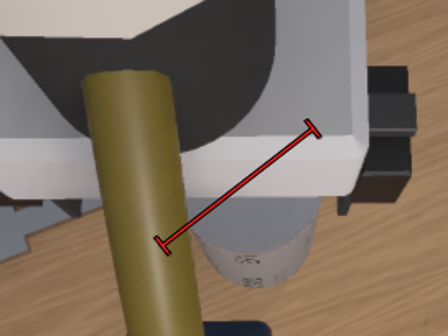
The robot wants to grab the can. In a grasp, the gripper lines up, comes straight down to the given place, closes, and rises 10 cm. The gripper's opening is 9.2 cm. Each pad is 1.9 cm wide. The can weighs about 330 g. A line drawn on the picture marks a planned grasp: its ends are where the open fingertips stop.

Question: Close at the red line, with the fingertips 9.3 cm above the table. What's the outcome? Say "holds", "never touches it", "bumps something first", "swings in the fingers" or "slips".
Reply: holds
